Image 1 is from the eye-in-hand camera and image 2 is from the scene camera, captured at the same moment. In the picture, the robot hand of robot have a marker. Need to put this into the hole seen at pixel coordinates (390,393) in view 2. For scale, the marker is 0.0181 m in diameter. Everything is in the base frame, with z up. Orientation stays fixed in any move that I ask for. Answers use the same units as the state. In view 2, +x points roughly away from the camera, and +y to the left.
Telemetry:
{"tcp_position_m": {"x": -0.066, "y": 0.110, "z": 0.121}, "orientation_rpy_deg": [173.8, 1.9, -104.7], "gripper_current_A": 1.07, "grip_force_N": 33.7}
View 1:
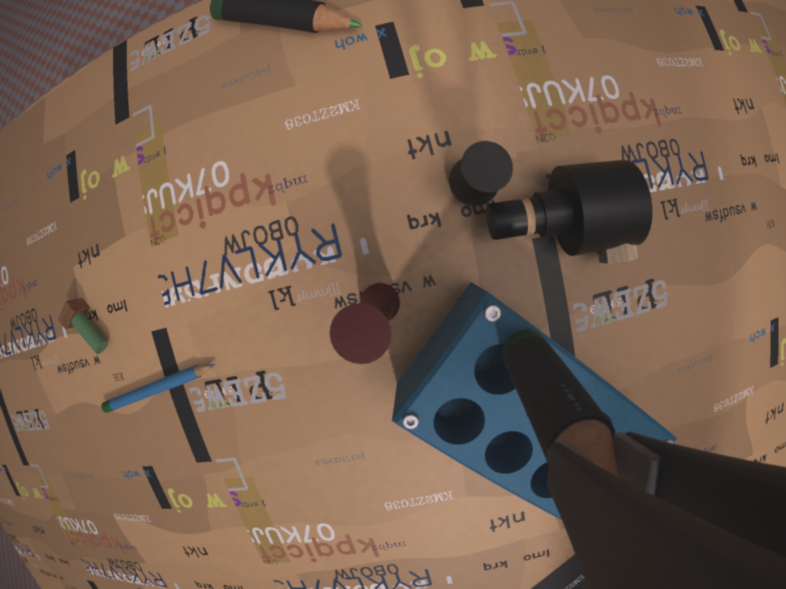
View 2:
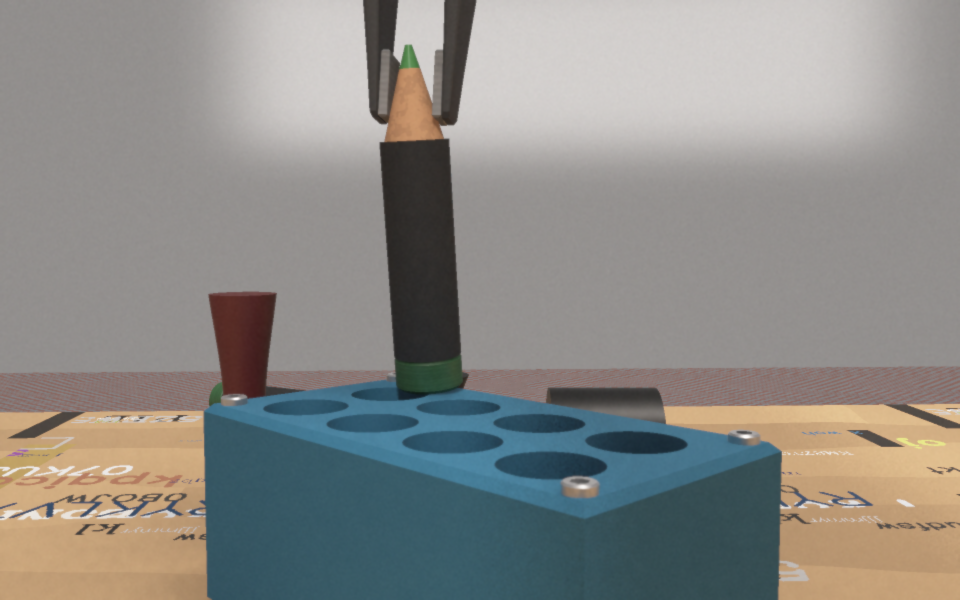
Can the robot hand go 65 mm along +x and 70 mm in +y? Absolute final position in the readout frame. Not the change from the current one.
{"x": -0.001, "y": 0.180, "z": 0.121}

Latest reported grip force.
33.7 N
